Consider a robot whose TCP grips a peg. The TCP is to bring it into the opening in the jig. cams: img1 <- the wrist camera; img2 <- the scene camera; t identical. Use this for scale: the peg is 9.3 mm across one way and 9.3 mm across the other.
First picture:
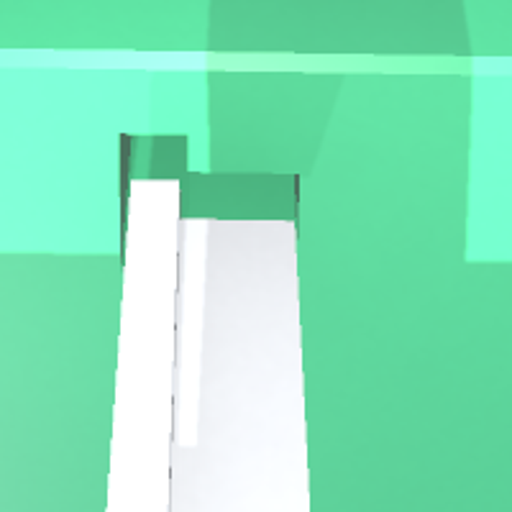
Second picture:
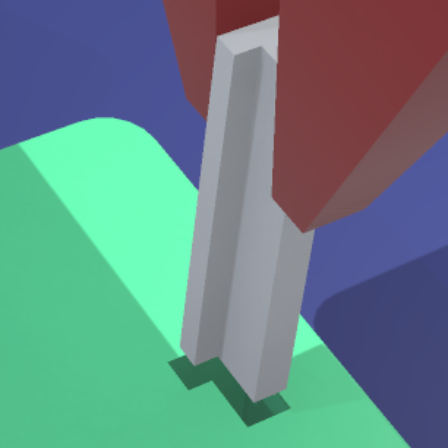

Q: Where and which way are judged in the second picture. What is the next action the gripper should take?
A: It's lined up and straight, so push it straight in.
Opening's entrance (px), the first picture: (209, 206)
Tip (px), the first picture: (212, 245)
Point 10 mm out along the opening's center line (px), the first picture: (207, 348)
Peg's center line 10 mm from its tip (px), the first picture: (211, 396)
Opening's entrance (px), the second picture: (240, 380)
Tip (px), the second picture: (244, 362)
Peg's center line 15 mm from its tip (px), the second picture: (260, 258)
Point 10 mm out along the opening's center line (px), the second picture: (250, 313)
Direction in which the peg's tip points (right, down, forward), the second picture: [-0.04, 0.75, 0.66]
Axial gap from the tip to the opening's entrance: 2.9 mm
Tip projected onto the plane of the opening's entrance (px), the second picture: (241, 381)
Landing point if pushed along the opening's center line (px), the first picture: (213, 206)
